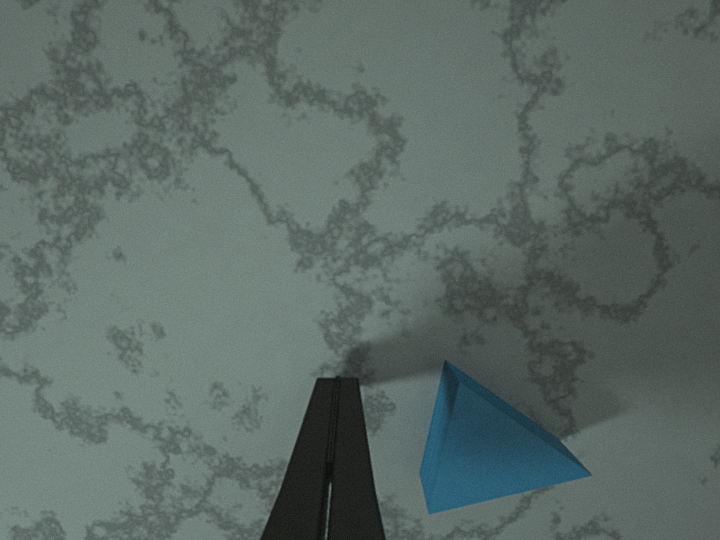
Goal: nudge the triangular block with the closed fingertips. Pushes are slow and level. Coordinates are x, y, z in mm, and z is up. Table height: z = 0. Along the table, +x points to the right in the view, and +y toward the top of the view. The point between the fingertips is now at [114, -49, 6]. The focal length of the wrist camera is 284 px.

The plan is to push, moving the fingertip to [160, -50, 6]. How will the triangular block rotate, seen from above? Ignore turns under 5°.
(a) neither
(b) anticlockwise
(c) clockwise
c
